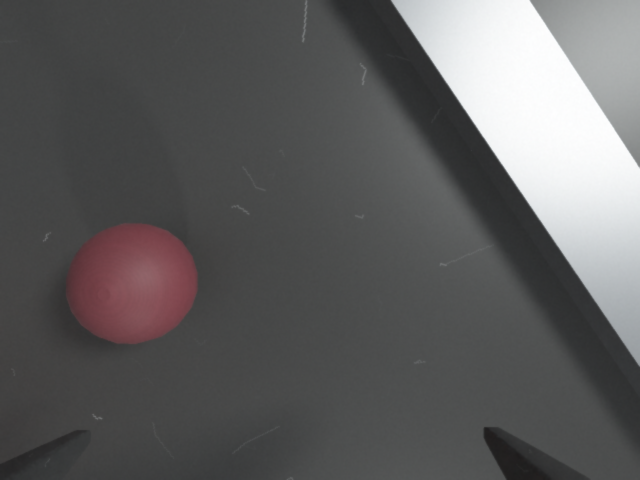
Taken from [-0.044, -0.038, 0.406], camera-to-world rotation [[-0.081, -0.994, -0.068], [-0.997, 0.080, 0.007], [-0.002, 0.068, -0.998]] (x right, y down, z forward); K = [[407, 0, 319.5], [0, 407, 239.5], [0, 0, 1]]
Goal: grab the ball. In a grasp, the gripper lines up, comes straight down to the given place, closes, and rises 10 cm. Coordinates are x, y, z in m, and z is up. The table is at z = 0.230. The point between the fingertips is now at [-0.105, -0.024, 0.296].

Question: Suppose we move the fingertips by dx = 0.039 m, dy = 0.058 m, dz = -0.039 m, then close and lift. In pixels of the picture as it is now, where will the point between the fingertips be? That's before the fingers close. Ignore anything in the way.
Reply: [129, 286]

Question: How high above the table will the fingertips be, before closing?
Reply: 0.027 m

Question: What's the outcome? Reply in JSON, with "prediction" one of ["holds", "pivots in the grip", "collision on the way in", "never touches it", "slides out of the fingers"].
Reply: {"prediction": "holds"}

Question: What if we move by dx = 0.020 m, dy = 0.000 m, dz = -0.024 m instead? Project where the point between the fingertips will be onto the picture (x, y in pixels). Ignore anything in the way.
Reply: [287, 338]

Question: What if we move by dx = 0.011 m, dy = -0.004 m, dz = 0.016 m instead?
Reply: [293, 423]
